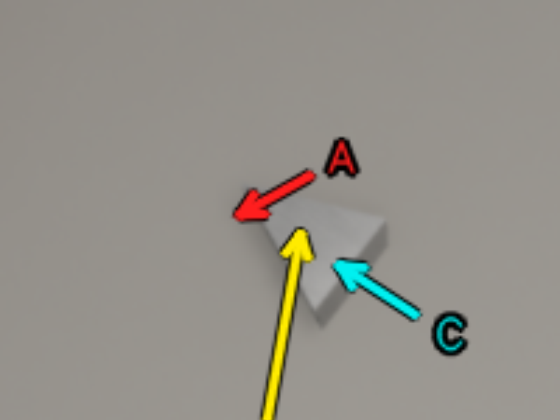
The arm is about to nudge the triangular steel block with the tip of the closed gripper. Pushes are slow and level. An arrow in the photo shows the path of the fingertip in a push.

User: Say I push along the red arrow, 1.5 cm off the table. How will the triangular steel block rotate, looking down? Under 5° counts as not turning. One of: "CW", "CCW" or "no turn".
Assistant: CCW
